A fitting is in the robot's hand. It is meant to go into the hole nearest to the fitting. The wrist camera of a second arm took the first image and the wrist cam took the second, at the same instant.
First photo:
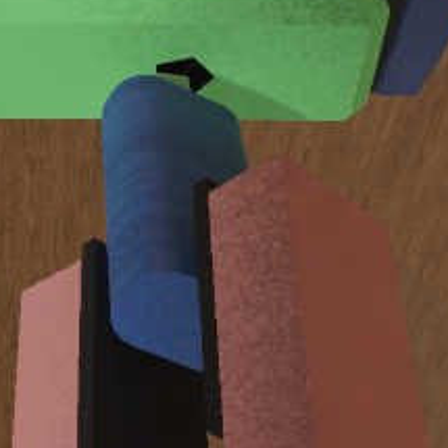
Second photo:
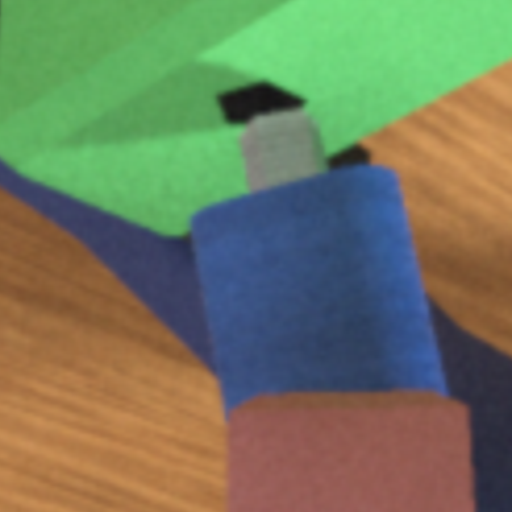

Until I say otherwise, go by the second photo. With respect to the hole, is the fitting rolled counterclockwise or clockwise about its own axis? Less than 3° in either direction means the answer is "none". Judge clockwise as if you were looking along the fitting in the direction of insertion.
clockwise
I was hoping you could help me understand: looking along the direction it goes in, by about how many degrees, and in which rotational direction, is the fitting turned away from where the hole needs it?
29° clockwise
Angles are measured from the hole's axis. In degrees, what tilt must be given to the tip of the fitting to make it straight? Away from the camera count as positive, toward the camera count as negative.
+13°
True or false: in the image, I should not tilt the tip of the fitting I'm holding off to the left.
True
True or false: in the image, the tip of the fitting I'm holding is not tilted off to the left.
False
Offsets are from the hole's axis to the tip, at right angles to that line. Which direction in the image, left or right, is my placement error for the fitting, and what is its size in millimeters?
Right, 1.1 mm
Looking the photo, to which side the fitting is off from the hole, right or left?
Right
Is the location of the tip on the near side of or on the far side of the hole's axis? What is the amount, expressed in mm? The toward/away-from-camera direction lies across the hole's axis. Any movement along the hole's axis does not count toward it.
near side, 1.0 mm
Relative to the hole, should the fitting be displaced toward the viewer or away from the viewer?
Away from the viewer
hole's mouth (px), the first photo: (182, 77)
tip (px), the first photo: (166, 92)
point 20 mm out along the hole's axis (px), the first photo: (192, 267)
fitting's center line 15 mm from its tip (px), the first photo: (180, 197)
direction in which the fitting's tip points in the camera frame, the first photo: [-0.03, -0.49, 0.87]
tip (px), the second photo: (278, 123)
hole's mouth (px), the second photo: (260, 105)
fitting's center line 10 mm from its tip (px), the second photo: (311, 284)
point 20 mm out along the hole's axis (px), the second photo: (259, 415)
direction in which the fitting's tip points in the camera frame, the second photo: [-0.20, -0.90, 0.38]
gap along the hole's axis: 1.9 mm
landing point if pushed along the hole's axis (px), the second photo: (278, 96)
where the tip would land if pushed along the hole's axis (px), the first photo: (166, 76)
